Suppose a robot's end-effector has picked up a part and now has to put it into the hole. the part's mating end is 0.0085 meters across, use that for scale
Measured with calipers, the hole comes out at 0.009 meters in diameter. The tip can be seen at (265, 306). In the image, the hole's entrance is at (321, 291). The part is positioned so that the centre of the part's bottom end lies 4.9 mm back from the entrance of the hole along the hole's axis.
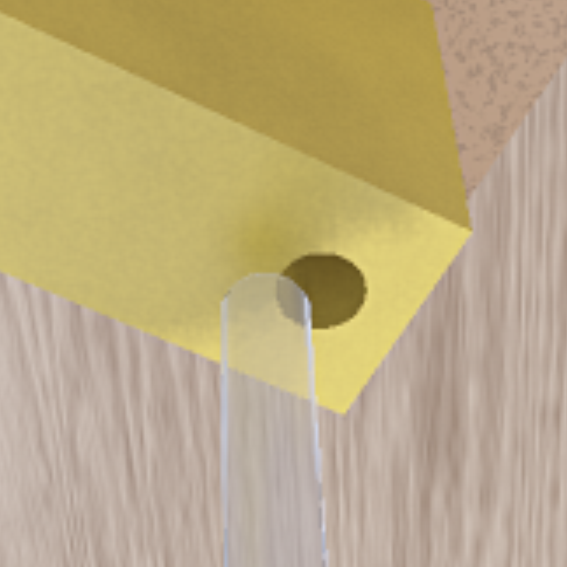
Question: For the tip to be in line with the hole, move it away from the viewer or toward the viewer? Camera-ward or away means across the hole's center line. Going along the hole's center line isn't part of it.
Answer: away
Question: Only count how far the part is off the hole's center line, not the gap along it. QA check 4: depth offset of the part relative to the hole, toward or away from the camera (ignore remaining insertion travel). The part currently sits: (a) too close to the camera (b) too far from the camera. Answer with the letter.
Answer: a
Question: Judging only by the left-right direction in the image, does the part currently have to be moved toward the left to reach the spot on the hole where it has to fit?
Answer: No
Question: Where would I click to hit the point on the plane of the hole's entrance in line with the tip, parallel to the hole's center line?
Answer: (264, 277)
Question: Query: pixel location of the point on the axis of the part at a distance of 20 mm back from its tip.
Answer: (270, 436)
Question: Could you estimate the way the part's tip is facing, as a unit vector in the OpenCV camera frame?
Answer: [-0.06, -0.63, 0.78]
